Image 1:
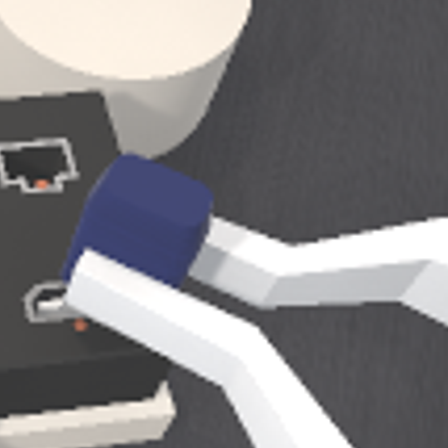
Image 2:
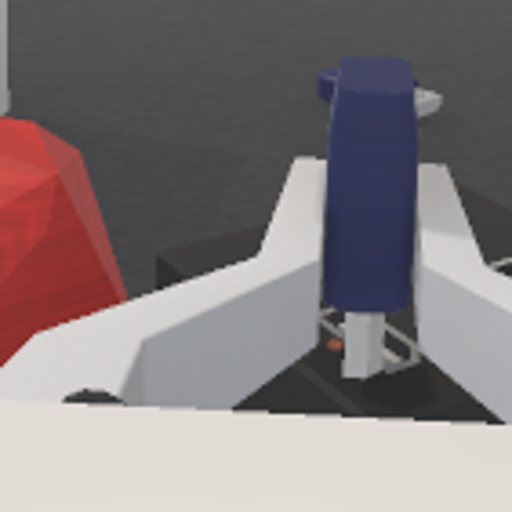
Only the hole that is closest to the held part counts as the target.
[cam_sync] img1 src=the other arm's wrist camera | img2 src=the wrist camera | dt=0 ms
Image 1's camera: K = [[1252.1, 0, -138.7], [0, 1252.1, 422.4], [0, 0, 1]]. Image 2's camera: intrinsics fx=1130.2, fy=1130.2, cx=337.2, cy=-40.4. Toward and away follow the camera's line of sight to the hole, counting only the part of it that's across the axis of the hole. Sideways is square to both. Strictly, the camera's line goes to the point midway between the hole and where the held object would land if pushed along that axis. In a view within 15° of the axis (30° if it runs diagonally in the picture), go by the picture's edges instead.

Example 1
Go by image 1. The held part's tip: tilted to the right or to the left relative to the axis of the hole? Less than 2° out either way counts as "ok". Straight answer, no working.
ok
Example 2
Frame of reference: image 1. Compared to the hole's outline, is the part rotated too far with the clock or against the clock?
with
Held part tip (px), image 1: (105, 313)
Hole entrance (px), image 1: (72, 299)
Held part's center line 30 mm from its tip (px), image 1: (151, 207)
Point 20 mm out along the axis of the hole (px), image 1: (98, 231)
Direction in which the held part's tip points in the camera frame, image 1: [-0.05, 0.44, 0.90]
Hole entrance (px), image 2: (370, 335)
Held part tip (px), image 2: (363, 348)
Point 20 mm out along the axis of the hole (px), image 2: (377, 185)
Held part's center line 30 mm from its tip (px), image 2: (374, 111)
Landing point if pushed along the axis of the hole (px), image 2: (362, 360)
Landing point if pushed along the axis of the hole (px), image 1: (103, 318)
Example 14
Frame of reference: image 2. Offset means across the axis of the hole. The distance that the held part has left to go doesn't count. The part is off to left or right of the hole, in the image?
Left
